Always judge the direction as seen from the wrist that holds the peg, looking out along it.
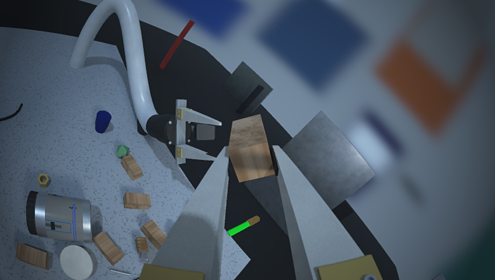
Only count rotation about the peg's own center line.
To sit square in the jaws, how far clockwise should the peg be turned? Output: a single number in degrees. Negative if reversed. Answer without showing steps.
15

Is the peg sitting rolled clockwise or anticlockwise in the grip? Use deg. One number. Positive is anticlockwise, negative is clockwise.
15

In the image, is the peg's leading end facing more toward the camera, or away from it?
away
